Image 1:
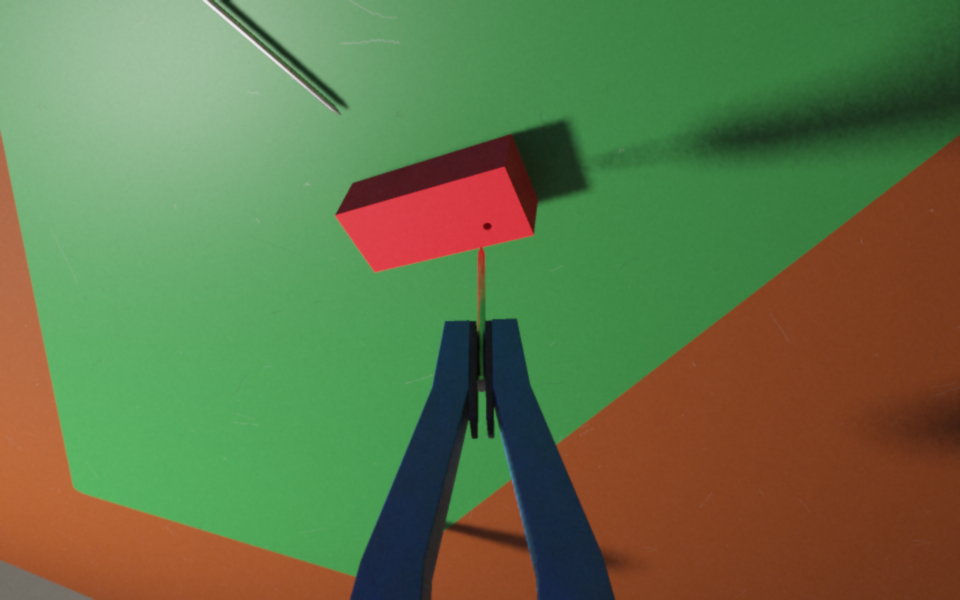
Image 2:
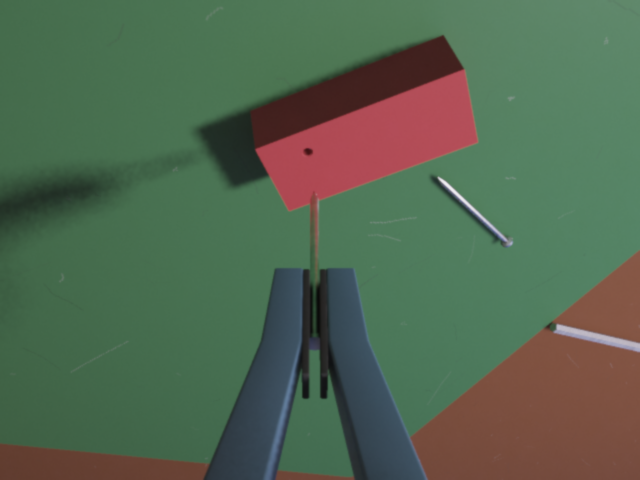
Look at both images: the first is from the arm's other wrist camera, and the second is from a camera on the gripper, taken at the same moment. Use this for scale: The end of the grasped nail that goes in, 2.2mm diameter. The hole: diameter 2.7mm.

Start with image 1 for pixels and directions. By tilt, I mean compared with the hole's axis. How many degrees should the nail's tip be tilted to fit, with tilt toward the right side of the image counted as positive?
8°

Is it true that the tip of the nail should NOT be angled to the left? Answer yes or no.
yes

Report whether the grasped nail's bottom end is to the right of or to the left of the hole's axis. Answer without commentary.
Left

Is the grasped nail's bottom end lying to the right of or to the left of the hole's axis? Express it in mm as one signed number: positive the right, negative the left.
-0.6

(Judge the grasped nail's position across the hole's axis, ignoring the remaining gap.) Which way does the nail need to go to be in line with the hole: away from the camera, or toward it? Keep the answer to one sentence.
It needs to go away from the camera.
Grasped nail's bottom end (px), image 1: [481, 246]
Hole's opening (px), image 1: [487, 226]
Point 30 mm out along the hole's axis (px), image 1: [473, 293]
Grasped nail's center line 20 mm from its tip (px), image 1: [481, 295]
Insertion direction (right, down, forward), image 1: [0.14, -0.71, 0.69]
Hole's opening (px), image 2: [307, 152]
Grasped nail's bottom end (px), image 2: [314, 191]
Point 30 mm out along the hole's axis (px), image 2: [324, 226]
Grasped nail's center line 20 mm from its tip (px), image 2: [314, 244]
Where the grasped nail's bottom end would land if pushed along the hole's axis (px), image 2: [307, 160]
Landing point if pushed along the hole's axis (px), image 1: [487, 219]
